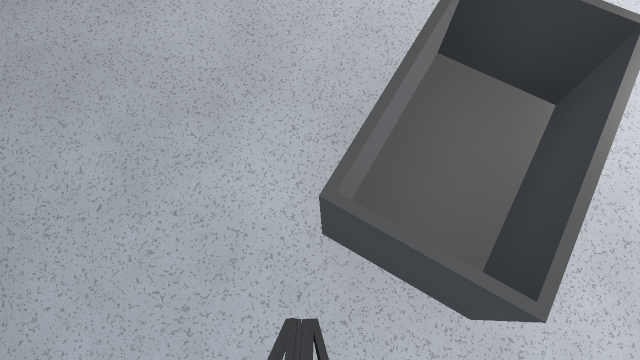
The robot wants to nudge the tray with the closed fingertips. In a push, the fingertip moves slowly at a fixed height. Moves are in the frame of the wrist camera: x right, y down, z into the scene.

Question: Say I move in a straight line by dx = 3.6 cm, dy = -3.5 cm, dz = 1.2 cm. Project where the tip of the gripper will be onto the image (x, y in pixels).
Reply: (393, 224)

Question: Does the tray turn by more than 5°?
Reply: No

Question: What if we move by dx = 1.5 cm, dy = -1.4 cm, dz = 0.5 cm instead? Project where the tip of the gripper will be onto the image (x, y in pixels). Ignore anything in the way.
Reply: (342, 281)

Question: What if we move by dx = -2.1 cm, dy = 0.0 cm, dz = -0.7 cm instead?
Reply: (240, 330)

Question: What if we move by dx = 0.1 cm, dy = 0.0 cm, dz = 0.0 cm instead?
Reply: (305, 323)

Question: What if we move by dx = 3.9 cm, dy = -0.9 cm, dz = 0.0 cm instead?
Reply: (407, 300)
